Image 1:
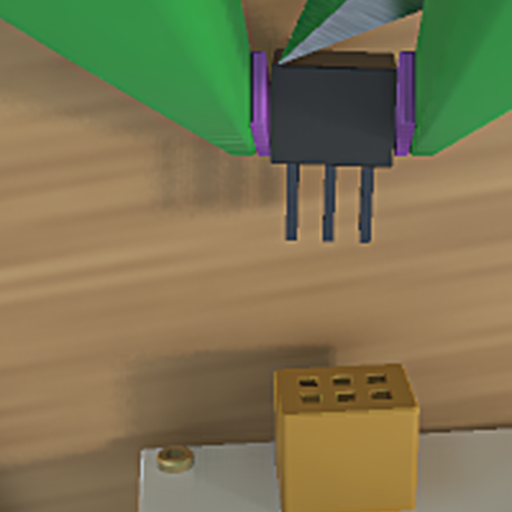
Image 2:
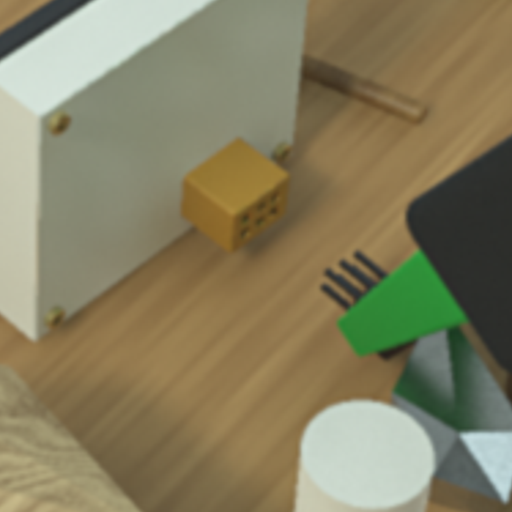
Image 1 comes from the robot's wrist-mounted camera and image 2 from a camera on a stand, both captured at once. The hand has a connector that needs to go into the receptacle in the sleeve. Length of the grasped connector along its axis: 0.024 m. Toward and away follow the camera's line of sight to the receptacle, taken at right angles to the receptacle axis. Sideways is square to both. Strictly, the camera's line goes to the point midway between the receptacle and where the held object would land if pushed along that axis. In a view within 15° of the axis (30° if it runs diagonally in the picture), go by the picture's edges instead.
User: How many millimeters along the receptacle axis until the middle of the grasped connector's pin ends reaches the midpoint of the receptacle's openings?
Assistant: 23.7 mm
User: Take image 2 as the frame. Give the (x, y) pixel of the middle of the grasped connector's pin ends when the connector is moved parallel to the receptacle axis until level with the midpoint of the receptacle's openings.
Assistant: [266, 214]
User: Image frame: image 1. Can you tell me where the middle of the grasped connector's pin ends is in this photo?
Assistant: [328, 233]
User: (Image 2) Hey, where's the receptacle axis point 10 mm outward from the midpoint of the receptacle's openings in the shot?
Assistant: [291, 237]
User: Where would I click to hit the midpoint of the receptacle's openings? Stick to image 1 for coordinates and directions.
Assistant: [344, 388]
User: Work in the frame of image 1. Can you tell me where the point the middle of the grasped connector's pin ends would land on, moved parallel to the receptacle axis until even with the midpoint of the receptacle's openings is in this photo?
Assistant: [328, 383]
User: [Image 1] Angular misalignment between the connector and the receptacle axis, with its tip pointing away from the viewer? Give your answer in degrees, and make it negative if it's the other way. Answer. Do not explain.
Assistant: -0.8
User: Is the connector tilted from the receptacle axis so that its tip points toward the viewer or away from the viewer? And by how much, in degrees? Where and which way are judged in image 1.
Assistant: Toward, 0.8 degrees
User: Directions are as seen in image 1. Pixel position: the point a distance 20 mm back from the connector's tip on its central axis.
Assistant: [333, 92]
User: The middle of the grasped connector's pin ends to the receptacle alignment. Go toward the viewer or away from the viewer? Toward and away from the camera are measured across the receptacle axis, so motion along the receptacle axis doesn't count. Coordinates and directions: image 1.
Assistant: Toward
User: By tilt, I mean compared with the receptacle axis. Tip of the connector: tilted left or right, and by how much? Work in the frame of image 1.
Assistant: Left by 2.1°
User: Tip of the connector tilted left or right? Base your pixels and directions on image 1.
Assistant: Left
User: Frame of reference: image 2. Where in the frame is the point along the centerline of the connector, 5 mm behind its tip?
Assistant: [354, 281]
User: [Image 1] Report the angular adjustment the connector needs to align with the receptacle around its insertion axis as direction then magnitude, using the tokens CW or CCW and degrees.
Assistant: CCW 6.4
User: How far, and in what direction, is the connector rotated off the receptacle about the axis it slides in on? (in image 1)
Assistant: 6.4 degrees clockwise
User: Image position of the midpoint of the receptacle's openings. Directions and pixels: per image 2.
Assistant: [260, 214]
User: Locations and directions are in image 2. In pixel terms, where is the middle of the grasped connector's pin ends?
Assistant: [339, 269]
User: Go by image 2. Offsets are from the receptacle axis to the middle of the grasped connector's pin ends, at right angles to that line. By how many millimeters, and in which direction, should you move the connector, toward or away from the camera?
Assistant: 2.5 mm toward the camera
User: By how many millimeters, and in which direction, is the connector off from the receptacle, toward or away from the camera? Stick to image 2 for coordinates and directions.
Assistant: 2.5 mm away from the camera
